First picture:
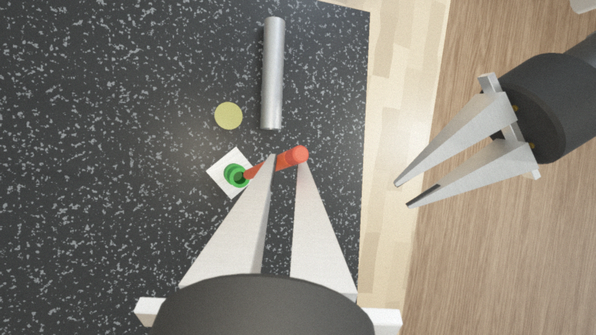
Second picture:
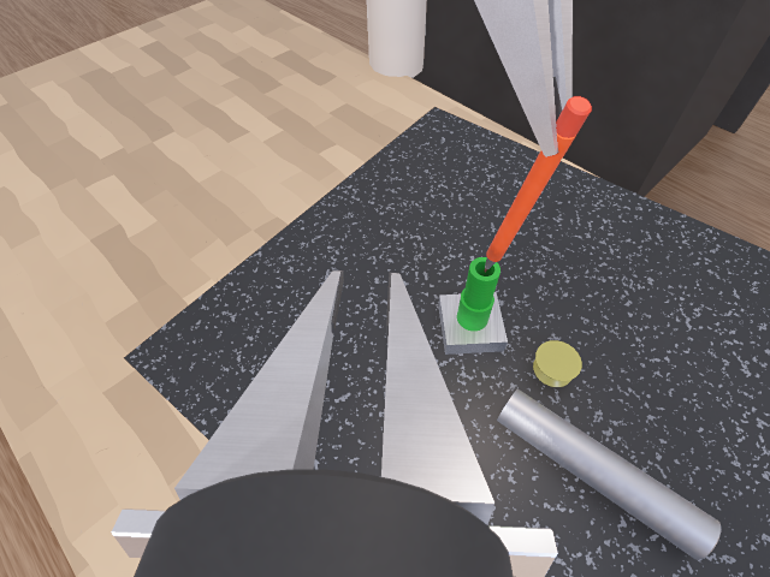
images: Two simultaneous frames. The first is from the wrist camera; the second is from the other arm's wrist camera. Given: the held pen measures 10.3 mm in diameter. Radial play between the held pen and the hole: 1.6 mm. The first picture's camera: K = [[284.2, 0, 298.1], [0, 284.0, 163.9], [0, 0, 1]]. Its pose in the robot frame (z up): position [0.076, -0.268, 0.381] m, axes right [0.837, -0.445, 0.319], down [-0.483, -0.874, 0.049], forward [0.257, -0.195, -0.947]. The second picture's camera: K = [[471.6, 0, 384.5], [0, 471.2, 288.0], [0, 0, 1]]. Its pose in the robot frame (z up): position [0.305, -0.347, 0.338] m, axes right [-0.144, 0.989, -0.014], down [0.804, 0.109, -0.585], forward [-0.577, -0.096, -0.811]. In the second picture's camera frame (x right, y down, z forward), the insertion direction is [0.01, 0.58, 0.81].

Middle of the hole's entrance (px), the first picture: (239, 177)
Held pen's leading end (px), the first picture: (243, 176)
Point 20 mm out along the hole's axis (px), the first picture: (242, 179)
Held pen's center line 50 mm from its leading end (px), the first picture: (256, 171)
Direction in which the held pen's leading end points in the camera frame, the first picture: [-0.40, 0.13, 0.91]
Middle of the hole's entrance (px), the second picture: (485, 268)
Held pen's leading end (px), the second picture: (484, 271)
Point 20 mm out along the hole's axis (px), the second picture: (489, 250)
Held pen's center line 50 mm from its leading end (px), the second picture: (506, 232)
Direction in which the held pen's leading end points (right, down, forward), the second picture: [-0.07, 0.43, 0.90]
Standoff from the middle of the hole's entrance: 2 mm
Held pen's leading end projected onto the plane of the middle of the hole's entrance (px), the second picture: (484, 272)
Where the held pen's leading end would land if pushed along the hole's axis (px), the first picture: (243, 176)
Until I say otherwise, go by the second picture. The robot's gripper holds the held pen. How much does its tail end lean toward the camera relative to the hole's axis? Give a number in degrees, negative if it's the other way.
8.5
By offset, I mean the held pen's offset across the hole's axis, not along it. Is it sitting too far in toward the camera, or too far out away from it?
Too far in toward the camera
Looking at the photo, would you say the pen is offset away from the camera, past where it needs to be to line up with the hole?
No
